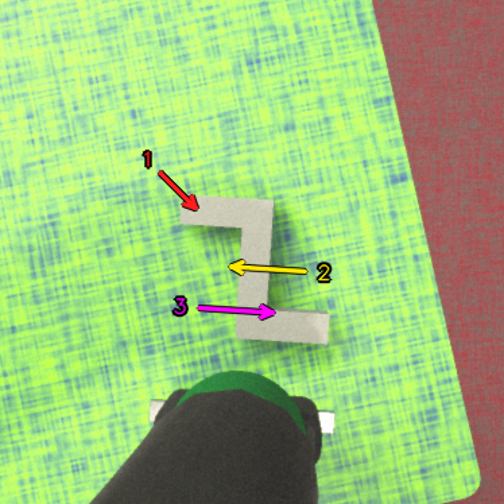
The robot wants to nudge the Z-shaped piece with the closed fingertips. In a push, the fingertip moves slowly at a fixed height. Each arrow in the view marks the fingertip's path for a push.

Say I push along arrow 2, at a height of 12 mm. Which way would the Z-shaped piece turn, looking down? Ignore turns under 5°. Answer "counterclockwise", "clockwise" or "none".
none
